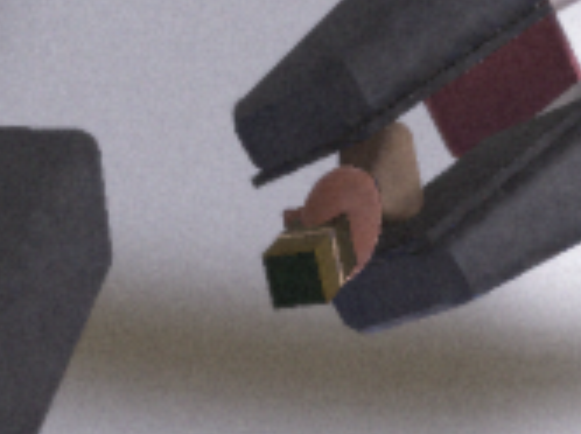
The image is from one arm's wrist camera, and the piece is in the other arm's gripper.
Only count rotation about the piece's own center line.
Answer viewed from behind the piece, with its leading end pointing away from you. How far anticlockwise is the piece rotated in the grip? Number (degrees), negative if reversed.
19
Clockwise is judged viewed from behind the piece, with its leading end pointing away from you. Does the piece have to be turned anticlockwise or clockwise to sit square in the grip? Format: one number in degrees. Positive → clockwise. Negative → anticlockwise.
19
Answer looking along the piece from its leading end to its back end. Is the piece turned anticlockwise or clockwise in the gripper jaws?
Clockwise
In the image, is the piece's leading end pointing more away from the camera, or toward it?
Toward
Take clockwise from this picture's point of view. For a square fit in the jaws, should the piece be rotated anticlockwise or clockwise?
Anticlockwise
